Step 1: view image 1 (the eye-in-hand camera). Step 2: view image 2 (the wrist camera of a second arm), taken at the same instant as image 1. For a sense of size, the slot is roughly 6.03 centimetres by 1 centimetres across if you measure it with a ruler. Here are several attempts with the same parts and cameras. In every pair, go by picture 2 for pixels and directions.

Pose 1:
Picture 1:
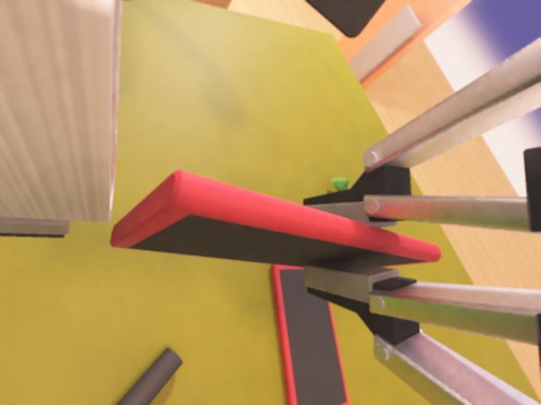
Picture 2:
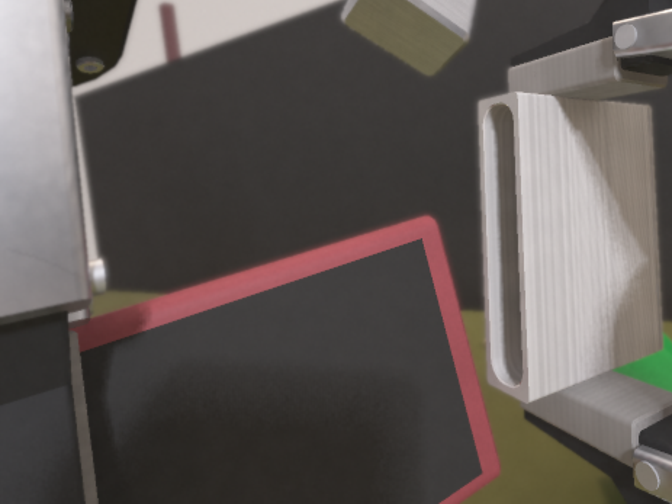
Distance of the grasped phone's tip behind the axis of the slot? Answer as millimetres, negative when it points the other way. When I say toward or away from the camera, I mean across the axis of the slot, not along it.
+14.2
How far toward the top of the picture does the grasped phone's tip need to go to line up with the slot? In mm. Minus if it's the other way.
+18.9
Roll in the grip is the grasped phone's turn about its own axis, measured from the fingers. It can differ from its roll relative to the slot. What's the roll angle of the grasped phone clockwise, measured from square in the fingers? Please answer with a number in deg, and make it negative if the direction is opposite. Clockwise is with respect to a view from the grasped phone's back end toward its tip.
+12
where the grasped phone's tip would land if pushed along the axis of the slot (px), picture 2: (481, 336)
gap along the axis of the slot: 5.6 mm

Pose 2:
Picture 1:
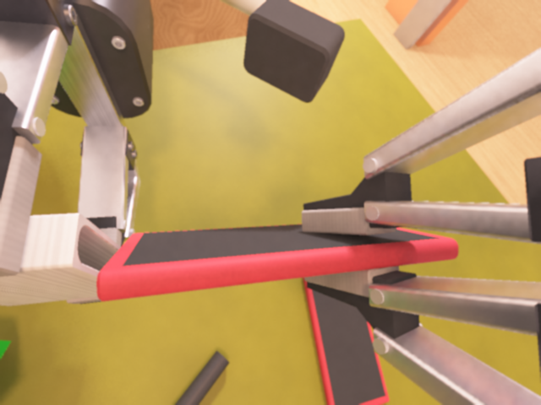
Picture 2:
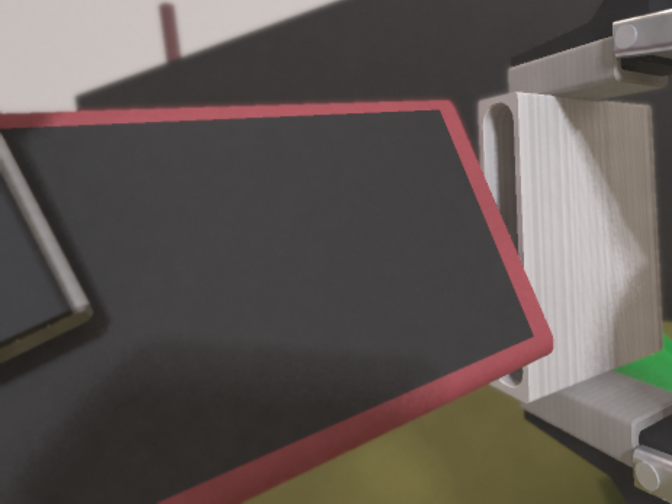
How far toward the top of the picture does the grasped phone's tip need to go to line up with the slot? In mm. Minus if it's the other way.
-5.7
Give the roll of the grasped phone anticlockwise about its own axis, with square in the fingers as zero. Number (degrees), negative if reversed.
+7
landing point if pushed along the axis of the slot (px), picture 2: (501, 215)
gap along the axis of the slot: 2.8 mm

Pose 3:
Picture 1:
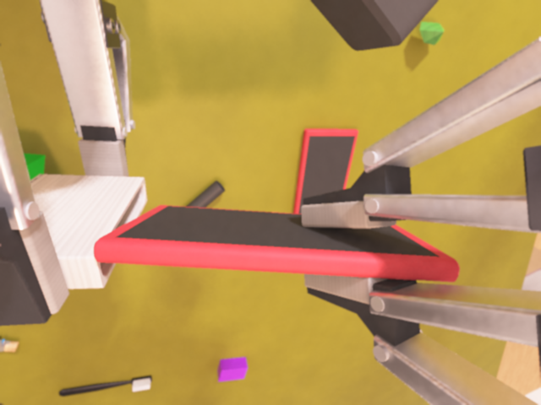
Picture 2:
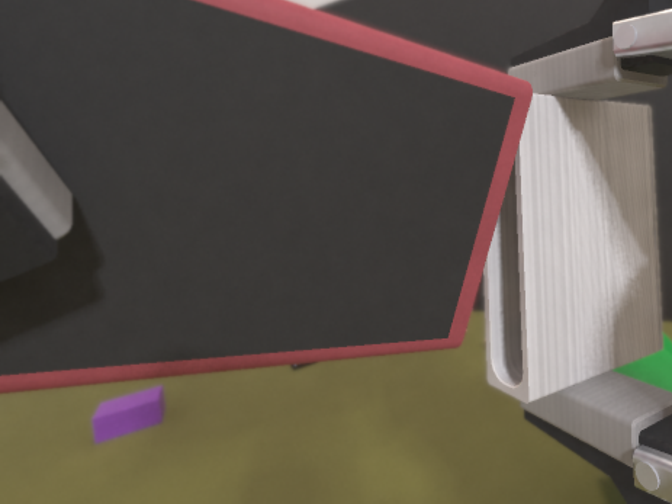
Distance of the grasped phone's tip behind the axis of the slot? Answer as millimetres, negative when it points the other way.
-2.0
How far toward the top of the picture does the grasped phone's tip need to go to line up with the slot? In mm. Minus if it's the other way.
-5.9
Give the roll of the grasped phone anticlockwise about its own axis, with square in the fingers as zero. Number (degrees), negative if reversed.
+13
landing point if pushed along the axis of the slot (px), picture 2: (504, 214)
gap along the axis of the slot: 4.5 mm
